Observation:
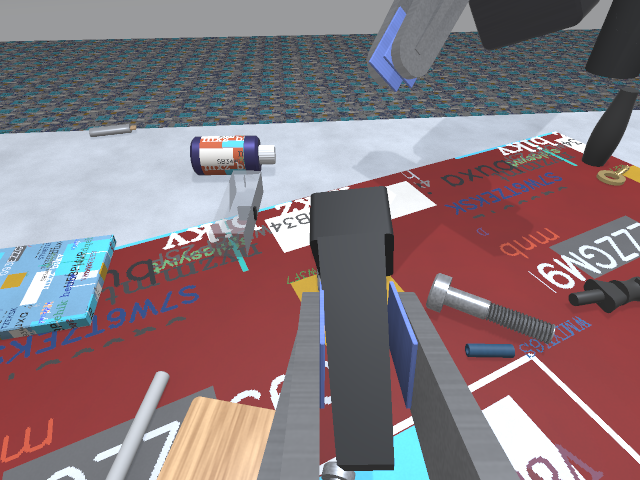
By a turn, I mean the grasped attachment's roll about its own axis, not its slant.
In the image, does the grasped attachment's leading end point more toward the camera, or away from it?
away
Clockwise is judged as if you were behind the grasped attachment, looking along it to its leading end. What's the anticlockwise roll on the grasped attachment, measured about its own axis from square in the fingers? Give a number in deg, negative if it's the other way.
+9
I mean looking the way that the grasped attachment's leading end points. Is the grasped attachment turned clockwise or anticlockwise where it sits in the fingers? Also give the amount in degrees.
9 degrees anticlockwise
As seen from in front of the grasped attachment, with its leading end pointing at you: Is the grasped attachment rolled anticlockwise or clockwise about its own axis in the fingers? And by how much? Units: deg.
9 degrees clockwise
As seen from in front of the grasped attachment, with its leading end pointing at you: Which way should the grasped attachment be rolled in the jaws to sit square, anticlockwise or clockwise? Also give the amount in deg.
9 degrees anticlockwise
